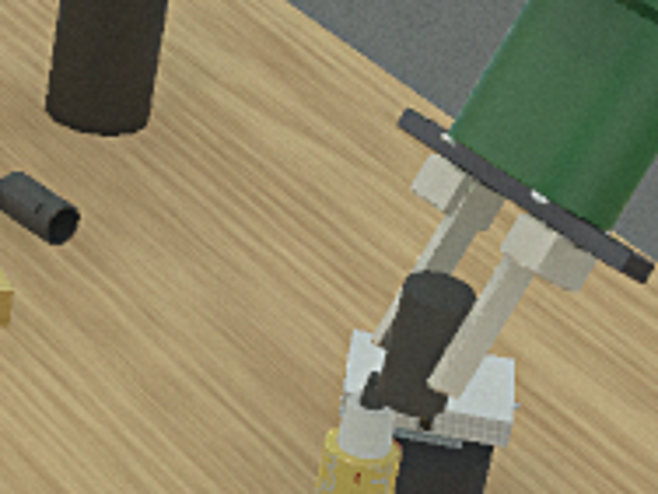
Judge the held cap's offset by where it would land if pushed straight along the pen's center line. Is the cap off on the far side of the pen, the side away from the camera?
No

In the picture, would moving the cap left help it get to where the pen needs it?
Yes

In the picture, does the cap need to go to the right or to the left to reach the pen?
It needs to go to the left.

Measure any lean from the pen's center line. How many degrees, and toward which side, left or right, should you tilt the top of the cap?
2.5 degrees, left

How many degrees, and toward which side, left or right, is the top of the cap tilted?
2.5 degrees, right

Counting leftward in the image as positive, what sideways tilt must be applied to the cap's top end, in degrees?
2.5°
